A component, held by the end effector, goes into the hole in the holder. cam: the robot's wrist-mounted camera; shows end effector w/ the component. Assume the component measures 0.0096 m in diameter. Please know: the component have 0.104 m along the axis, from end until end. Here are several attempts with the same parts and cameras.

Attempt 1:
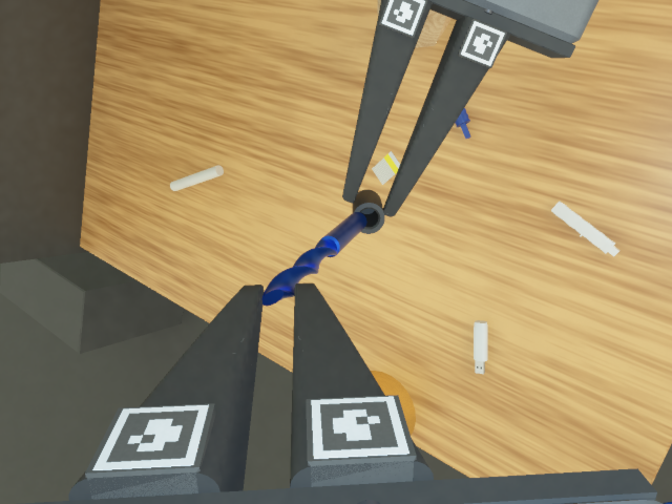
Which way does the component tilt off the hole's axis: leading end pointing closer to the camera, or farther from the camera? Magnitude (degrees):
Farther, 3 degrees
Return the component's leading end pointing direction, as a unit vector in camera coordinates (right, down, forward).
[0.31, -0.29, 0.91]
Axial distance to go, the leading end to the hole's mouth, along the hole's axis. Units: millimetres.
1.2 mm

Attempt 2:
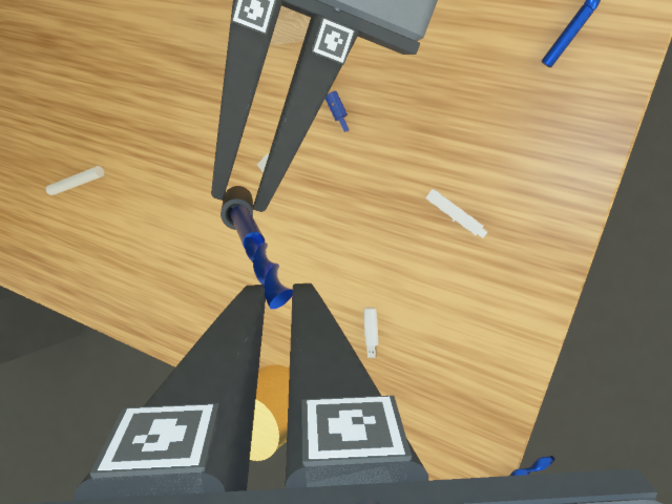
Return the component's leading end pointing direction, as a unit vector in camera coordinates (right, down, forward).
[-0.29, -0.33, 0.90]
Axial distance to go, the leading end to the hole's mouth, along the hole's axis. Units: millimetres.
3.6 mm

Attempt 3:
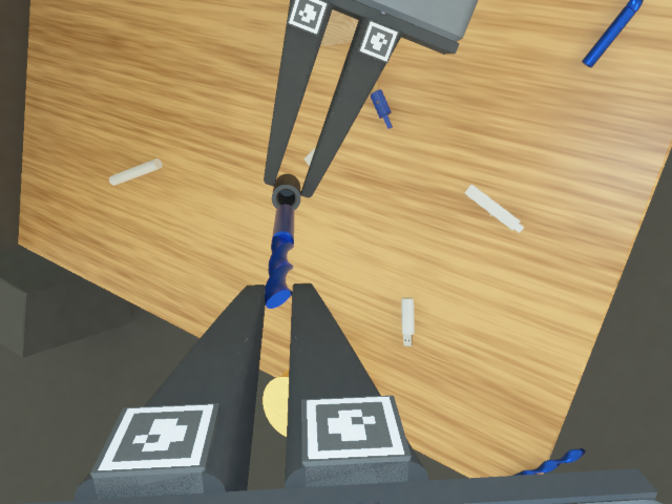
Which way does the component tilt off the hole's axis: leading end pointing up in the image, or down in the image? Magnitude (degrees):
0 degrees
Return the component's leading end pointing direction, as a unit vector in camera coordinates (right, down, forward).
[-0.07, -0.34, 0.94]
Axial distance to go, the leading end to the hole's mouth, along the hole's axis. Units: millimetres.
Can't tell exactly when looking along the axis: about 3 to 35 mm. A look from the side would settle it.
